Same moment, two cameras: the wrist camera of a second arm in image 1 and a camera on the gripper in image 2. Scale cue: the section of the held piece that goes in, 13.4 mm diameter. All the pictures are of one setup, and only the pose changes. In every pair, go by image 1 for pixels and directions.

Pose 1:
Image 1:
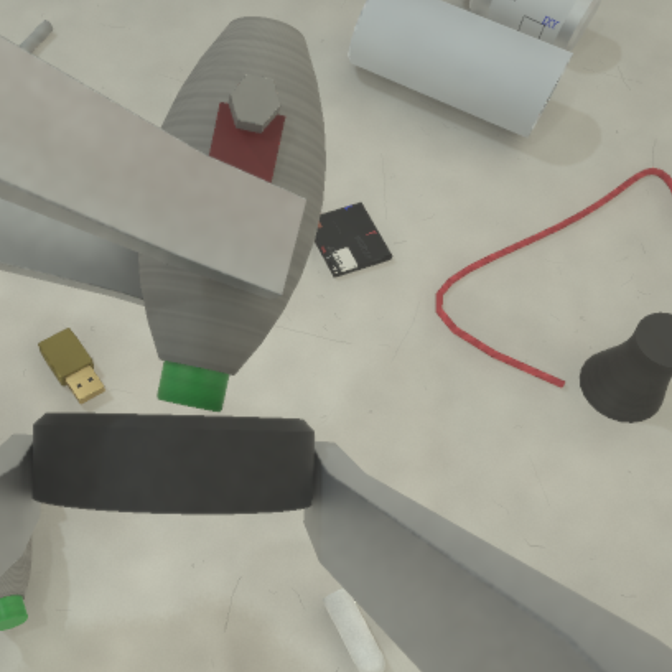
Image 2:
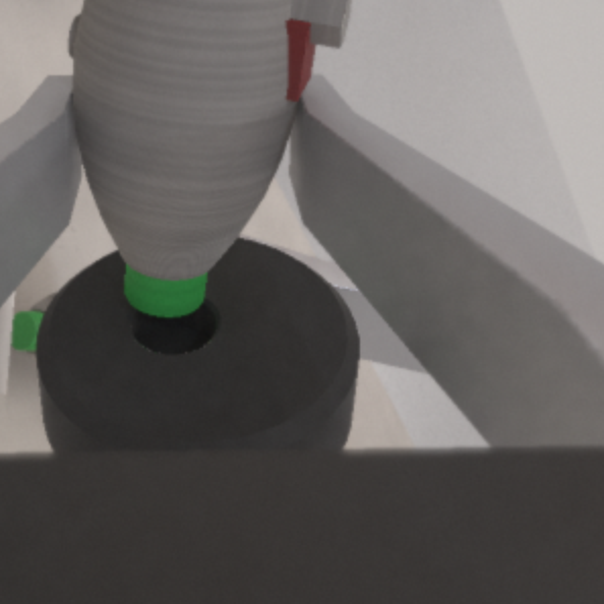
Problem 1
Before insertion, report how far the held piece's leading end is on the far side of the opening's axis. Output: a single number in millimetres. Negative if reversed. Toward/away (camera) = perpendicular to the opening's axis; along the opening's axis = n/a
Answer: 2.7

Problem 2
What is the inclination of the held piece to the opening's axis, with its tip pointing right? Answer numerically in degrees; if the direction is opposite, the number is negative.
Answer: -10

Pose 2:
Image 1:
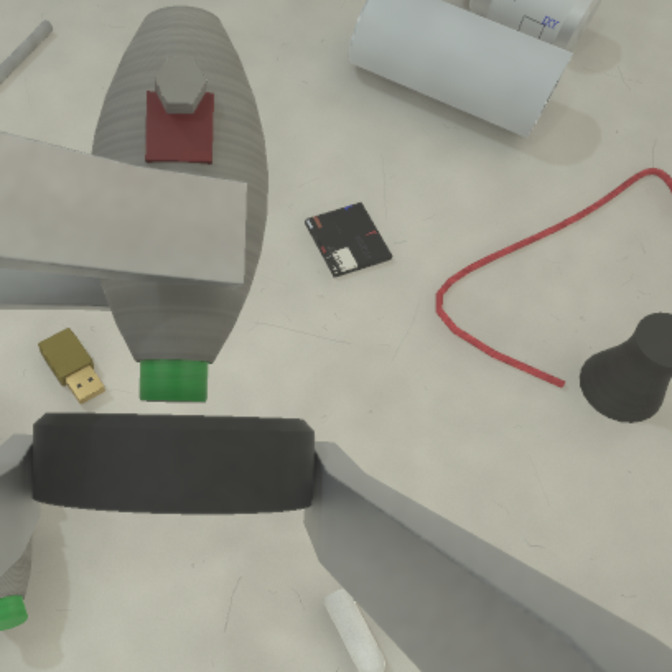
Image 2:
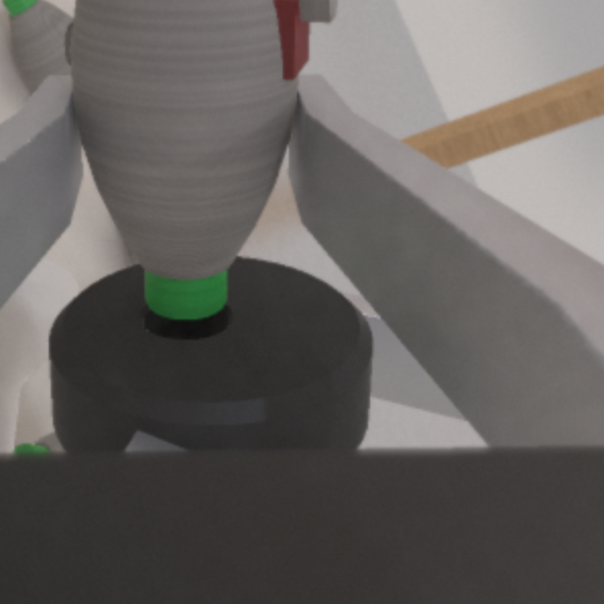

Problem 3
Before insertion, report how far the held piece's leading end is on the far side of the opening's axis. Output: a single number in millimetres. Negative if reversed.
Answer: 0.0

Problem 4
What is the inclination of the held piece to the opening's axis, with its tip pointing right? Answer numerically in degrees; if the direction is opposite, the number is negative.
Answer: 0
